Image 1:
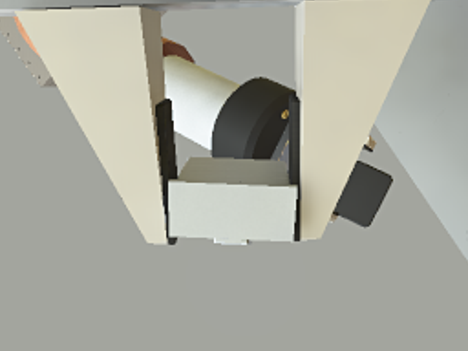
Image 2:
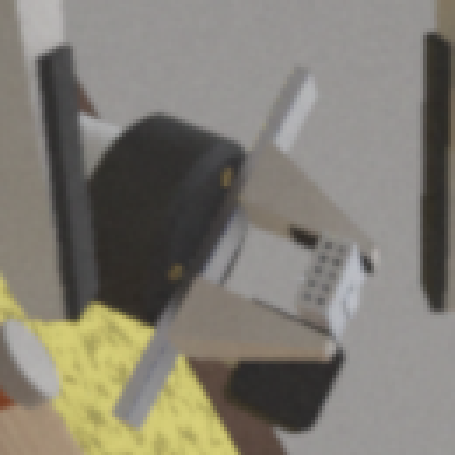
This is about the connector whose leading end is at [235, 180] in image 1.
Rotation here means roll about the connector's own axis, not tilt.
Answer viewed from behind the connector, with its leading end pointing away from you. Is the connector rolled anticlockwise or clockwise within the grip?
Clockwise

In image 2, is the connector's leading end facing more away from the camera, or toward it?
Toward
